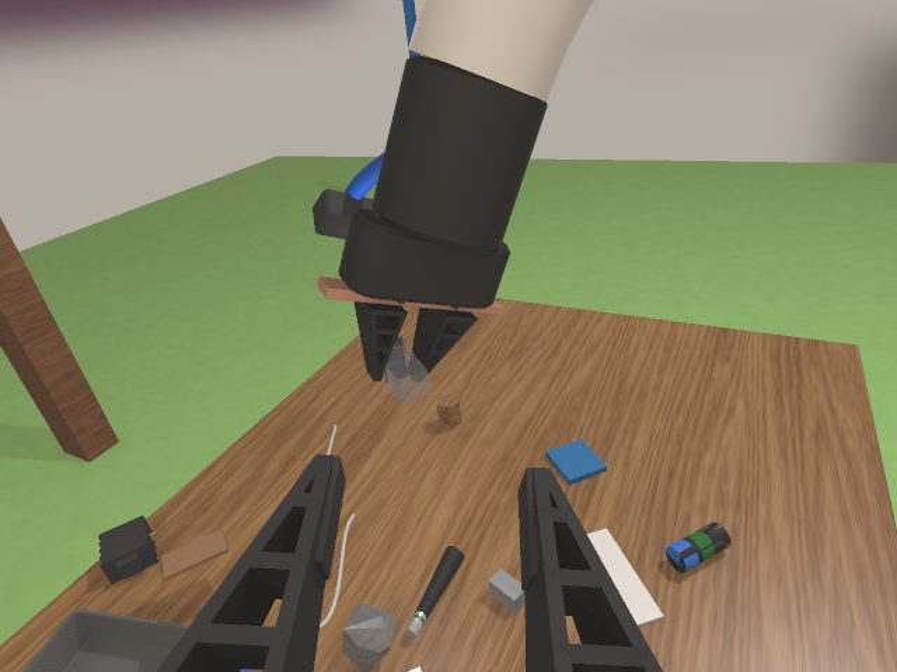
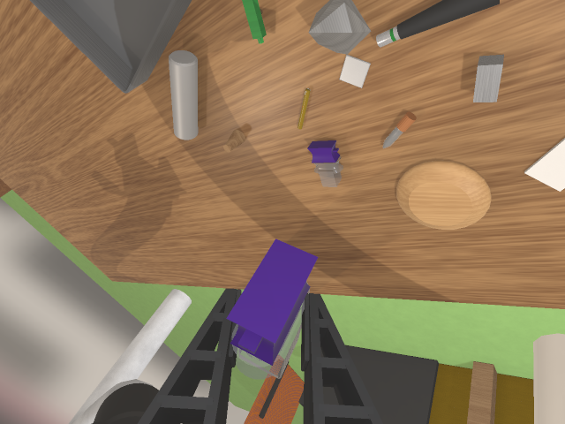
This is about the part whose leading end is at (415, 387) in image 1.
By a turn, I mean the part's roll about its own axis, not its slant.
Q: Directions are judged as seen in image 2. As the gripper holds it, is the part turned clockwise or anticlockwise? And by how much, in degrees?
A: 23.4 degrees clockwise

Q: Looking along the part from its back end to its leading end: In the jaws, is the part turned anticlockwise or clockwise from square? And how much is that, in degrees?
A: 23.4 degrees clockwise

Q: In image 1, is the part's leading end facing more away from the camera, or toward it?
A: toward
